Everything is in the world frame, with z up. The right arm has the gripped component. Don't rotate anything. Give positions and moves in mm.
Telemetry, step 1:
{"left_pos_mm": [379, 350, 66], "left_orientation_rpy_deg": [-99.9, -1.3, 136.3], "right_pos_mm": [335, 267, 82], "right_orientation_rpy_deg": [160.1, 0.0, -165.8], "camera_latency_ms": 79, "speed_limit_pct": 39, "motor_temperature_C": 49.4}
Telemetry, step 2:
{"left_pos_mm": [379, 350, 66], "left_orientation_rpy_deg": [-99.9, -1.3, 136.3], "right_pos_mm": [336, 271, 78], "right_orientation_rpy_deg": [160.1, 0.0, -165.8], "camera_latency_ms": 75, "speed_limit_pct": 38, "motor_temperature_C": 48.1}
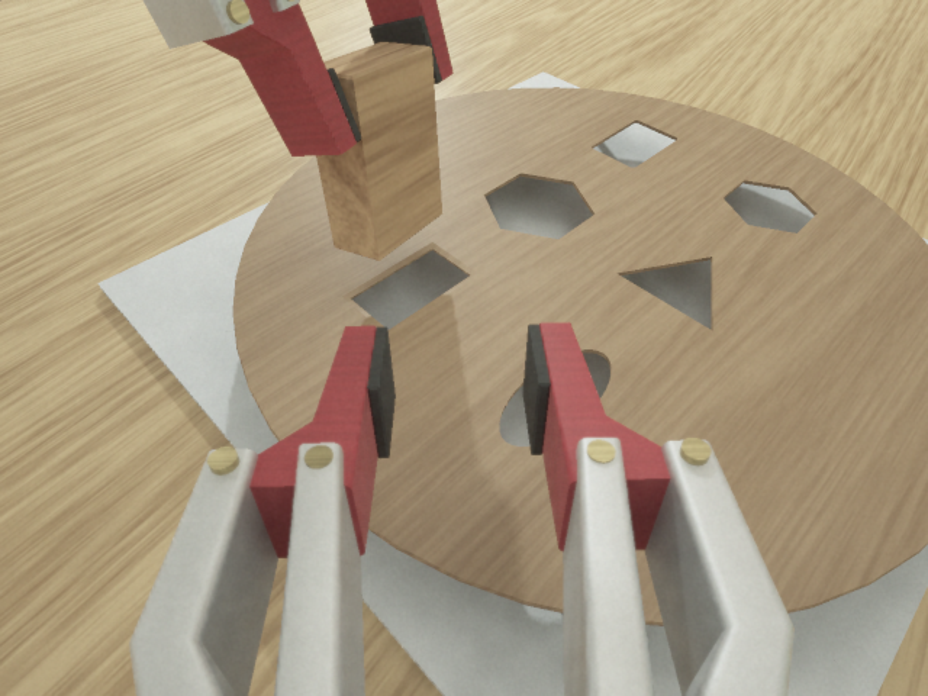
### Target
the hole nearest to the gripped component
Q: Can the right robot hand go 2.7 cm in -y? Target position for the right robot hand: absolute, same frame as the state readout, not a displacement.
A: [336, 244, 78]
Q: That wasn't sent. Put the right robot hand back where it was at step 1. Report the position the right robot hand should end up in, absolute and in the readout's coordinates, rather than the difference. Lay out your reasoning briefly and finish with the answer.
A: Now at [336, 271, 78]
Move by [-1, -4, 4]
x: 336 - 1 = 335
y: 271 - 4 = 267
z: 78 + 4 = 82
Answer: [335, 267, 82]
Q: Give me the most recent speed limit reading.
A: 38%
